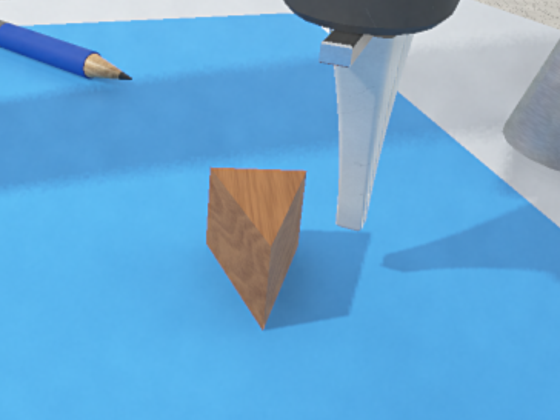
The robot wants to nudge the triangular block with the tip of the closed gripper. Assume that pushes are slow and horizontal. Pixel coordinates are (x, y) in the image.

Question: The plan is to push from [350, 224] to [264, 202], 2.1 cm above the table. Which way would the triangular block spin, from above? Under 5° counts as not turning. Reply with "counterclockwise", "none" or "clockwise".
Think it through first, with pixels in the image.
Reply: In the image, it goes mostly left.
The center of mass is at [258, 232]. Projected to the push's height, it's at [259, 221].
The push's line passes above the center of mass.
Pushing left, above the center of mass, turns it counterclockwise.
Answer: counterclockwise
